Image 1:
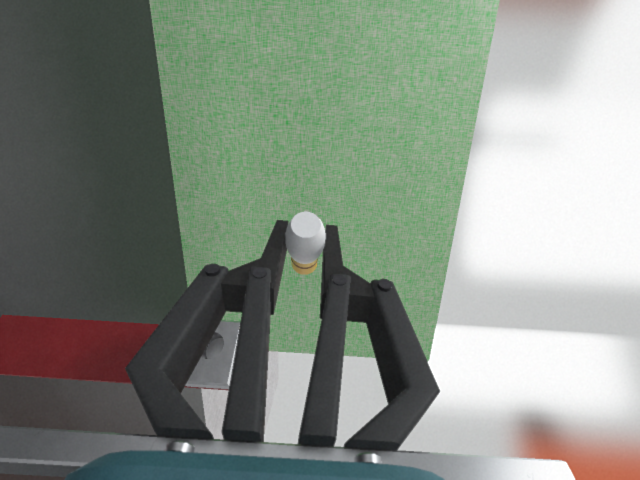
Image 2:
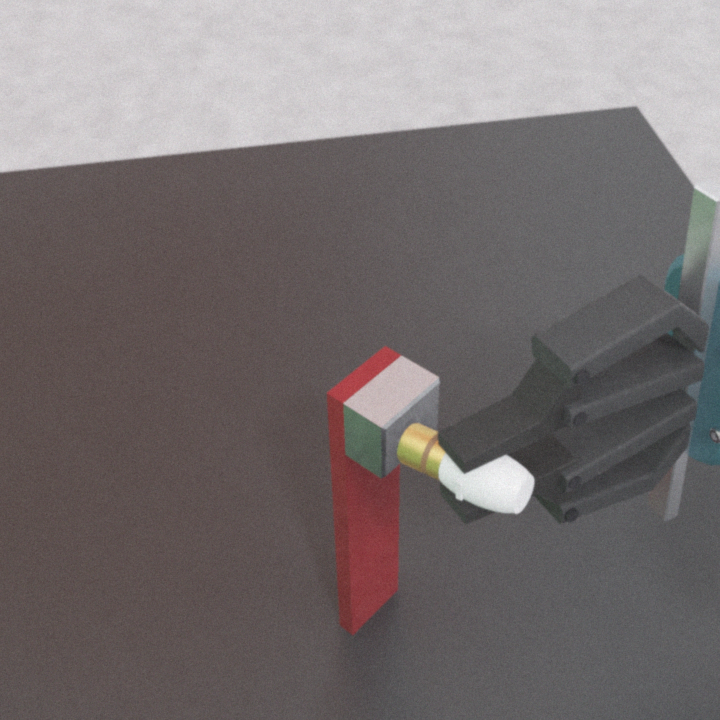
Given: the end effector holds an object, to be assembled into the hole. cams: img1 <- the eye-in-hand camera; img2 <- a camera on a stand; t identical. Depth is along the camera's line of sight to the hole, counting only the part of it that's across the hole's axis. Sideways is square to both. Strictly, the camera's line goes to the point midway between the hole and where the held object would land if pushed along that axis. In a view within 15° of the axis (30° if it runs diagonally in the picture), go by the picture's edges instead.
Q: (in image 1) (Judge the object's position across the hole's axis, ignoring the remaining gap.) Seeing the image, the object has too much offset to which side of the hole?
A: The right

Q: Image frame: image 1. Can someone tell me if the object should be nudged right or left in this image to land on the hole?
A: It should be nudged left.

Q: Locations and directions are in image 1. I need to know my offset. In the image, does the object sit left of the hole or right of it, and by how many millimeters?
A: Right of it, 58 mm

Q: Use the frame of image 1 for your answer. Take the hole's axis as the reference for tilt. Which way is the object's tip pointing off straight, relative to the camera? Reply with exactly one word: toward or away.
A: away

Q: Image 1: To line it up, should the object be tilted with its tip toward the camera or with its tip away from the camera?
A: Tilt it 7° with its tip toward the camera.

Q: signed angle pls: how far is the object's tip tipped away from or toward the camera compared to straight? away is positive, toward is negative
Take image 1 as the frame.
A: +7°
